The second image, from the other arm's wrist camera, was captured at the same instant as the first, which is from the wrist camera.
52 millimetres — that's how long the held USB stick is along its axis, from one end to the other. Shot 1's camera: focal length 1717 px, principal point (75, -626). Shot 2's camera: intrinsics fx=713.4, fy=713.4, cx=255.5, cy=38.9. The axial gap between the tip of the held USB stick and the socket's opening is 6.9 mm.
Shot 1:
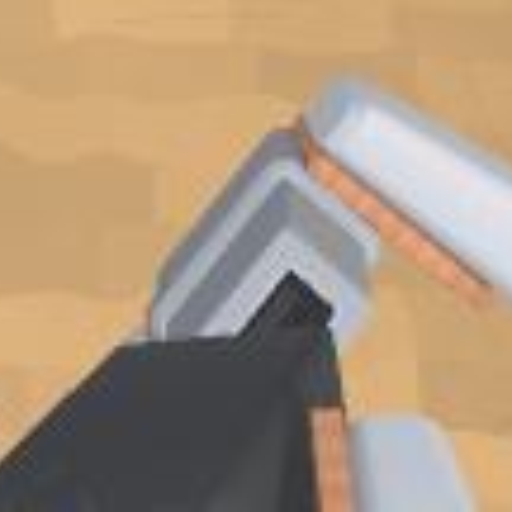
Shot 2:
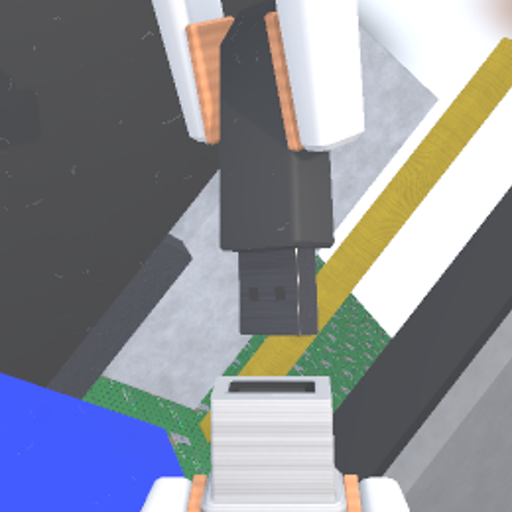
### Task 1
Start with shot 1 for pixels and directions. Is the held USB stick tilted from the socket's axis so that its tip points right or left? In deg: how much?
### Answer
Right, 10.1°
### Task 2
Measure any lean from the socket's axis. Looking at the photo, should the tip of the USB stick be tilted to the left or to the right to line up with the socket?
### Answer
To the left.
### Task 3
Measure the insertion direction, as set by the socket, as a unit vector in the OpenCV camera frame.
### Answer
[0.11, 0.14, 0.98]
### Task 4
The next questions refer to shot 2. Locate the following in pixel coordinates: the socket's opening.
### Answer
(271, 387)
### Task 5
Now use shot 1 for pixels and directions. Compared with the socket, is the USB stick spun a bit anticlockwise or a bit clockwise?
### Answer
clockwise
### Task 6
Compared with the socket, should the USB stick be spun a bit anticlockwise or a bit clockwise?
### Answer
anticlockwise
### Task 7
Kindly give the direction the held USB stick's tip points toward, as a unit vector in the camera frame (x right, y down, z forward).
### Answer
[0.28, 0.27, 0.92]
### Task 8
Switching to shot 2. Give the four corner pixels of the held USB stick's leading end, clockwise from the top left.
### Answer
(238, 334), (258, 332), (319, 334), (299, 336)
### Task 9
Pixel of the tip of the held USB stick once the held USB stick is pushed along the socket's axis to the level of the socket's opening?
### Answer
(279, 384)
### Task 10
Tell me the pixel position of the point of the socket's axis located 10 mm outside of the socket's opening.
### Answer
(269, 314)
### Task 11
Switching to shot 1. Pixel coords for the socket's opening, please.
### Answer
(265, 350)
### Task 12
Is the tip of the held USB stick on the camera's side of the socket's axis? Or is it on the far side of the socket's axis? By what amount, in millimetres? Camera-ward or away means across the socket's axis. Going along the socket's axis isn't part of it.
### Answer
Camera's side, 1.6 mm
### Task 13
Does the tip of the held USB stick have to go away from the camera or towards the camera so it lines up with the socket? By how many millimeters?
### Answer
Away, 1.6 mm
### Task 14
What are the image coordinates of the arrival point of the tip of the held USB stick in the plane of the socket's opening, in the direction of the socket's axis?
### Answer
(261, 328)
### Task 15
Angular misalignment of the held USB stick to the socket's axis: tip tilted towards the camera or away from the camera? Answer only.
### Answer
Away
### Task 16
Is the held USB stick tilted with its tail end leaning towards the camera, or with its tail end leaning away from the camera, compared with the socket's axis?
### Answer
Towards
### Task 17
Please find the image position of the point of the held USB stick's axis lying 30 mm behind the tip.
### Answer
(171, 494)
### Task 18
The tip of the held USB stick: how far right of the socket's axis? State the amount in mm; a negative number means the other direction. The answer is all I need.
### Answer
-0.3
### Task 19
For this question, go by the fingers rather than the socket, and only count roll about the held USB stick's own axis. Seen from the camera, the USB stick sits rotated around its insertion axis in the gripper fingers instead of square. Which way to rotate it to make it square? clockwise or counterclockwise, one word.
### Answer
clockwise
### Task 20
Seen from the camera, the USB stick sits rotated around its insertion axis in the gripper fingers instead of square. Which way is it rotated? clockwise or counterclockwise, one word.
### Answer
counterclockwise
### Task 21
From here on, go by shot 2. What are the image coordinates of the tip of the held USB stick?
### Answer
(278, 334)
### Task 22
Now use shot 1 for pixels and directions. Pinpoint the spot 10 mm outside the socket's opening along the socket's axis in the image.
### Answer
(265, 406)
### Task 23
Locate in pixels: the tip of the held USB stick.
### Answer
(260, 364)
